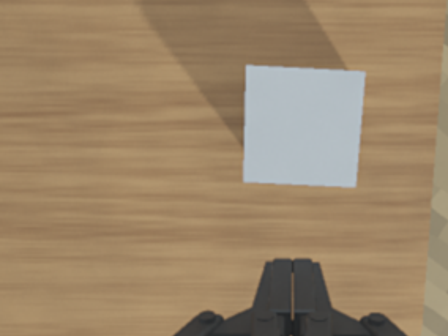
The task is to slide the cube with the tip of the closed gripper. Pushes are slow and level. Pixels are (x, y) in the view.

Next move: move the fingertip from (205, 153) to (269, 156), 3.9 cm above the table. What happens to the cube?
It slides, and turns counterclockwise by about 10° (seen from above).
